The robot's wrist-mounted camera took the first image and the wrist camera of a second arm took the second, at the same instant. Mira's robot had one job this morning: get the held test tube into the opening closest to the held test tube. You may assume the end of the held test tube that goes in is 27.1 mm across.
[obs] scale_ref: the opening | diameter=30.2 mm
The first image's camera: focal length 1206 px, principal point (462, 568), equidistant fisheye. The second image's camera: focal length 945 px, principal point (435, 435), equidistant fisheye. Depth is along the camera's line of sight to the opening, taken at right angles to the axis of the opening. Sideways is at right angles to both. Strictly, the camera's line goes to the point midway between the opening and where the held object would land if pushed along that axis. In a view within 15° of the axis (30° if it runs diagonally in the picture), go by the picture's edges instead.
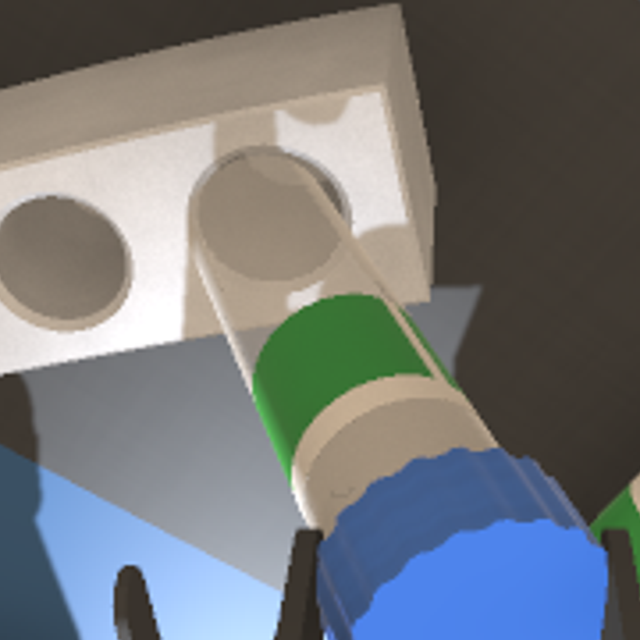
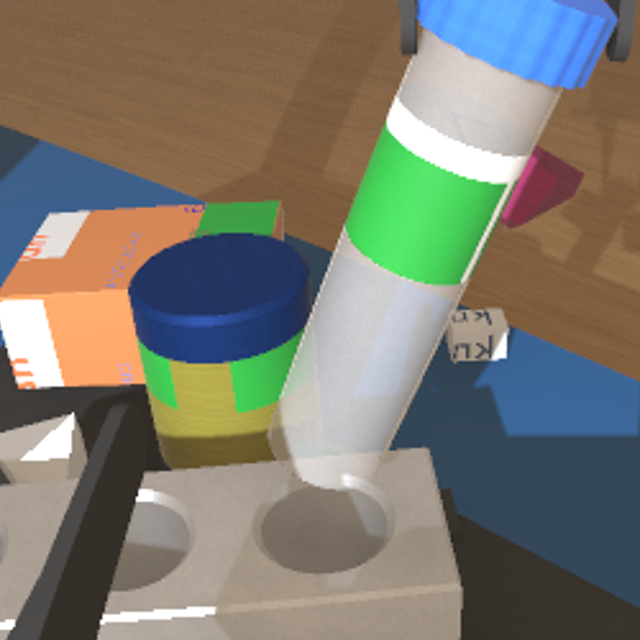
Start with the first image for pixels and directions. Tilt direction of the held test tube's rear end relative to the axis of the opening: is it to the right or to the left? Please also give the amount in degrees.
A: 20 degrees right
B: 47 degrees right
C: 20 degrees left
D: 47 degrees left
A

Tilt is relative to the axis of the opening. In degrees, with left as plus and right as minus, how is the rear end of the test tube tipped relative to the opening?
-20°
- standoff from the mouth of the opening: 15 mm
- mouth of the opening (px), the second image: (323, 520)
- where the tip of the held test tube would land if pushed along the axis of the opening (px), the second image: (327, 498)
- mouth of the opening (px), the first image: (268, 221)
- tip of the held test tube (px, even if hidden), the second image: (323, 449)
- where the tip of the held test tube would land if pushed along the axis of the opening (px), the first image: (266, 186)
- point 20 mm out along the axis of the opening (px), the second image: (317, 456)

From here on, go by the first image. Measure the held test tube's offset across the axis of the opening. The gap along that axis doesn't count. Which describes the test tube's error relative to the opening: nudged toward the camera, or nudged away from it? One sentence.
It's nudged toward the camera.

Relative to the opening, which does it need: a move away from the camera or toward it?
away
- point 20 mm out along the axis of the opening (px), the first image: (254, 268)
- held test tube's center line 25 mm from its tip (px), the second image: (357, 367)
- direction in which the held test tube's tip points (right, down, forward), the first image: [-0.36, -0.64, 0.68]
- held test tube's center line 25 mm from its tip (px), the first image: (287, 278)
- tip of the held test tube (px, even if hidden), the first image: (255, 219)
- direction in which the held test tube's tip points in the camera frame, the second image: [-0.37, 0.72, 0.59]

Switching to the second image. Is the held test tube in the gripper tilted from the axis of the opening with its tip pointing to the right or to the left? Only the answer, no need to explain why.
left

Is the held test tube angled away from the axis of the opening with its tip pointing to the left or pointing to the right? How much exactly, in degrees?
21 degrees left

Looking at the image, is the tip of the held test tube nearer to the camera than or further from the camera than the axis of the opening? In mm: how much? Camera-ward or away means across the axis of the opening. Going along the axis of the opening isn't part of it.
8 mm further
